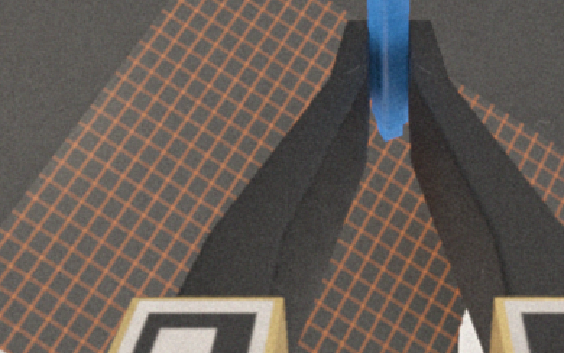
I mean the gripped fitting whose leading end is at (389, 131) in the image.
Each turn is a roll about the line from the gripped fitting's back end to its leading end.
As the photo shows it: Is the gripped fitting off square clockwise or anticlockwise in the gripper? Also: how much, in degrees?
25° anticlockwise

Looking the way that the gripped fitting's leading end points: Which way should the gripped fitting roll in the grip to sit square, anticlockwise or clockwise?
Clockwise

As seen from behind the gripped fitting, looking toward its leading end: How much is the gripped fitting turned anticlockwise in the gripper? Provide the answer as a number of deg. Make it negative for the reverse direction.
+25

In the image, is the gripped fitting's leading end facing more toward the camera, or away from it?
Away
